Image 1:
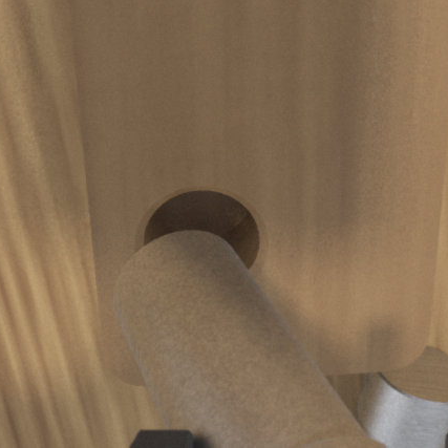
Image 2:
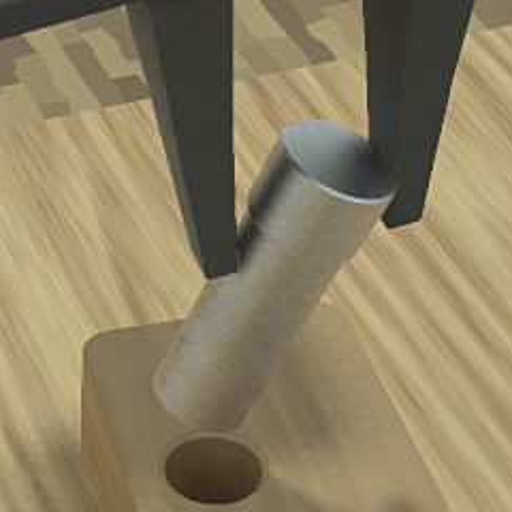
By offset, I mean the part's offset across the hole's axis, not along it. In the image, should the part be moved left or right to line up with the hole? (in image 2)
Right
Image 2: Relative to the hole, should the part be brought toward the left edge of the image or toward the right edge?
It should be brought toward the right edge.
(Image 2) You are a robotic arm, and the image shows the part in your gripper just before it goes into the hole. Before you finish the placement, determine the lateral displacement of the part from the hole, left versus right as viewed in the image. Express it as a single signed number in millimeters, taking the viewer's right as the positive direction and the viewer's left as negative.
-4 mm
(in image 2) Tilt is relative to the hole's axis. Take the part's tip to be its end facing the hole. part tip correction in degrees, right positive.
20
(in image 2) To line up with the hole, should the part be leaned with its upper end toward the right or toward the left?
Its upper end should be leaned toward the left.
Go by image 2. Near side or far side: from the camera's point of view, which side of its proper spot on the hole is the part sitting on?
Far side
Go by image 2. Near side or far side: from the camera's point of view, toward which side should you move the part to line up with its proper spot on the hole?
Near side
